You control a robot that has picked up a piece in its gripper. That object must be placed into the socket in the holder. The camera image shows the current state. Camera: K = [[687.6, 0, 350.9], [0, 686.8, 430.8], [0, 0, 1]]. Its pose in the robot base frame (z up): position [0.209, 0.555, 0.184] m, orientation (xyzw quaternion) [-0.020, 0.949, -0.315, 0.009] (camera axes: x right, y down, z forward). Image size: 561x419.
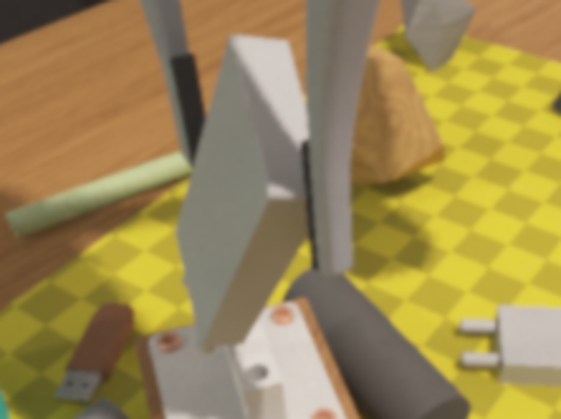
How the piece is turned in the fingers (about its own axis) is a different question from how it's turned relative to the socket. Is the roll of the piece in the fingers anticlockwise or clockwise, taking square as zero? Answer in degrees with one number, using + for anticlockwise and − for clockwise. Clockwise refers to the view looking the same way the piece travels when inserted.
-14

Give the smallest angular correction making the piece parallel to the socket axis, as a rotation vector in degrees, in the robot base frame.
[17, 23, 0]

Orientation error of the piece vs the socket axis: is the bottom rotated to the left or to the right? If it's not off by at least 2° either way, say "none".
left

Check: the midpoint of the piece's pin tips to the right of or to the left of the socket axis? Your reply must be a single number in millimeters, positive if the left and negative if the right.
10.4

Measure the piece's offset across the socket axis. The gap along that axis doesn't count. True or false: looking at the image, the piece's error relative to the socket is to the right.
False

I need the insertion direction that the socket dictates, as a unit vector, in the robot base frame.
[0.00, 0.00, -1.00]

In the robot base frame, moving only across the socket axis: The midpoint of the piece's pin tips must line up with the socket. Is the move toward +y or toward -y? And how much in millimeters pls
5.8 mm +y

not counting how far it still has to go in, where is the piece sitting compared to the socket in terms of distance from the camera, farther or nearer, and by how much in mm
farther, 9.3 mm

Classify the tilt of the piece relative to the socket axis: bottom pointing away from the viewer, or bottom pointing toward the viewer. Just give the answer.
away

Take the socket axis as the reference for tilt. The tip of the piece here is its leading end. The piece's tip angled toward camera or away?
away

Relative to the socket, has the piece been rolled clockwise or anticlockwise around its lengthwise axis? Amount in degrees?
0°
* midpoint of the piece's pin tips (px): (198, 313)
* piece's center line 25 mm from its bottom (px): (219, 262)
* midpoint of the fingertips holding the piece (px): (258, 213)
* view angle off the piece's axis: 28°
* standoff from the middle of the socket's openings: 5.6 mm
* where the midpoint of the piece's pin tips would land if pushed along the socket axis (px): (202, 330)
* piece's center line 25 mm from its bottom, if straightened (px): (177, 229)
